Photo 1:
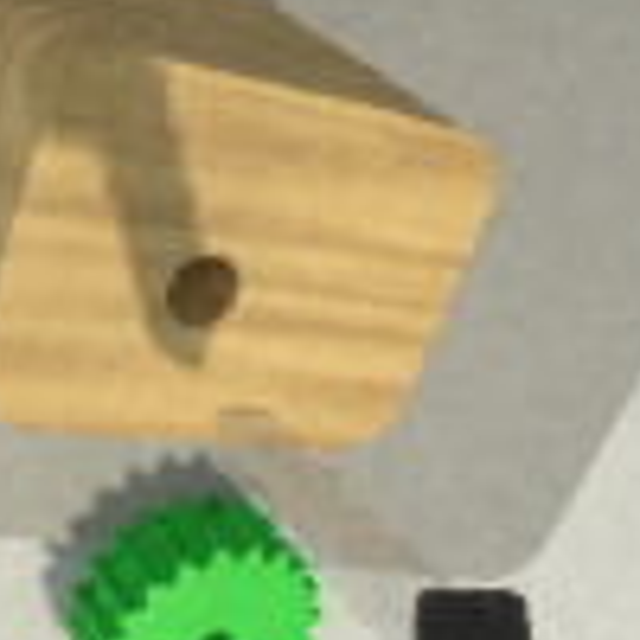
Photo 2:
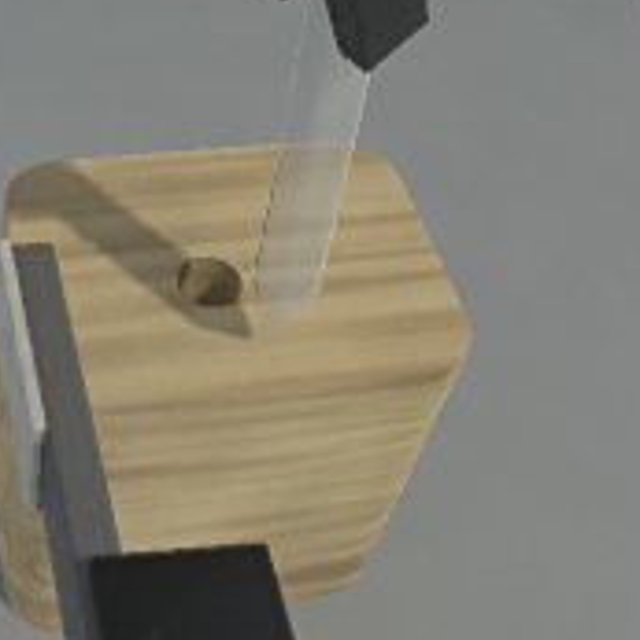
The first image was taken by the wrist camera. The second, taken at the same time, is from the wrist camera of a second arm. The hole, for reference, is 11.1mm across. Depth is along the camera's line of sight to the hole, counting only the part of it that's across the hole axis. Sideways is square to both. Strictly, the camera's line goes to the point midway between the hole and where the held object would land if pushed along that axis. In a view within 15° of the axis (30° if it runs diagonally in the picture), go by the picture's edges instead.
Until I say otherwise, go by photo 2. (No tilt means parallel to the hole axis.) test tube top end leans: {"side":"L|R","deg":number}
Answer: {"side":"L","deg":4}
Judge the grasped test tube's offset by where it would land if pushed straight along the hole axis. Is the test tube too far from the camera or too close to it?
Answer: Too close to the camera, by 11 mm.
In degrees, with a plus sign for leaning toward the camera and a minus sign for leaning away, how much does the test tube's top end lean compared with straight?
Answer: -3°
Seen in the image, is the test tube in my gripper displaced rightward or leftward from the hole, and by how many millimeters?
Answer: Rightward, 12 mm
